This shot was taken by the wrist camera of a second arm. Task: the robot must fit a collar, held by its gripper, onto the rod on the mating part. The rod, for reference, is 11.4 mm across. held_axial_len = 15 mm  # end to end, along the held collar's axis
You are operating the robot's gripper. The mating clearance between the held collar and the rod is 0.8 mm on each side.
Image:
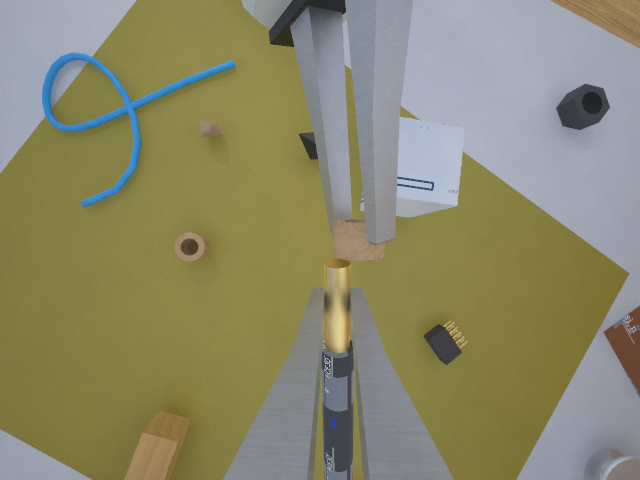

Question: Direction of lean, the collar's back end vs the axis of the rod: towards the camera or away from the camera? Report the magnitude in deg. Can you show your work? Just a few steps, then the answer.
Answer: Leading end at [358, 255]
10 mm back along its center line: [358, 232]
If it were straight, that would be at [359, 233]
The difference has a component of 0.8 px away from the camera
At about 0.63 px/mm, that's 0.8 / 0.63 = 1.3 mm
Its back end leans asin(1.3 / 10) = 7° that way, so its leading end points towards the camera
=> 7 degrees away

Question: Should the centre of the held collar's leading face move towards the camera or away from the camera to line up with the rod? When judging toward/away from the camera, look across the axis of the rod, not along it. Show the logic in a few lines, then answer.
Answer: Leading end at [358, 255], rod at [337, 263]
Gap along the axis ≈ 1.4 mm
Pushed straight on, it lands at [358, 258]
Its miss has a component of 5.3 px away from the camera
Scale that way ≈ 0.83 px/mm
Offset = 5.3 / 0.83 = 6.4 mm
=> Towards

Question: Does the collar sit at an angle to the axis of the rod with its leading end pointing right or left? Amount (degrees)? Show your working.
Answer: Leading end at [358, 255]
10 mm back along its center line: [358, 232]
If it were straight, that would be at [359, 233]
The difference has a component of 0.3 px left
At about 2.31 px/mm, that's 0.3 / 2.31 = 0.1 mm
Its back end leans asin(0.1 / 10) = 1° that way, so its leading end points right
=> 1 degree right
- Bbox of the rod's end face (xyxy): [323, 258, 350, 268]
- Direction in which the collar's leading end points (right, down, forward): [0.02, 0.98, 0.17]
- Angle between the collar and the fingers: 7 degrees
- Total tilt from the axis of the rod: 7 degrees
